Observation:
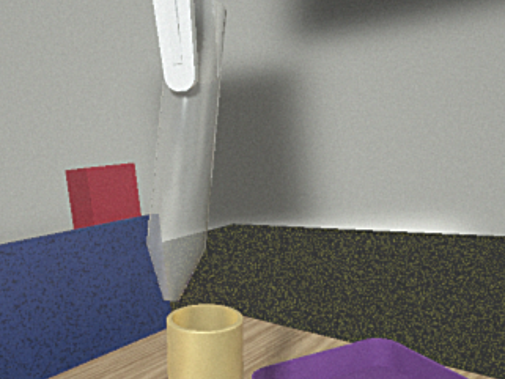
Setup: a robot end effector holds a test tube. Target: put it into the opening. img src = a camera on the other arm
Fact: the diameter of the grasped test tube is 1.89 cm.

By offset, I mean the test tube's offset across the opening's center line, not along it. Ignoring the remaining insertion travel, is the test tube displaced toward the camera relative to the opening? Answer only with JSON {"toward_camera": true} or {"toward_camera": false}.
{"toward_camera": false}
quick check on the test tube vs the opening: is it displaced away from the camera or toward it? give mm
away from the camera, 7.9 mm
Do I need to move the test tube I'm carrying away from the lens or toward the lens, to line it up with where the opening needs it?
I need to move it toward the lens.
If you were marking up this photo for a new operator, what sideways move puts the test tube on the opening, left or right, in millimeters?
Right, 10.3 mm
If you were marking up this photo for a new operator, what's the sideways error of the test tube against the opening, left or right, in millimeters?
Left, 10.3 mm
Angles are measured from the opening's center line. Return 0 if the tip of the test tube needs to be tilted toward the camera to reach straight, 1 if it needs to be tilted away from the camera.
1
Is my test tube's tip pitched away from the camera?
No.
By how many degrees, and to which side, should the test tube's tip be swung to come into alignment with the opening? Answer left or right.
6 degrees, right
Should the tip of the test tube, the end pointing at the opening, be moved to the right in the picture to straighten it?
Yes
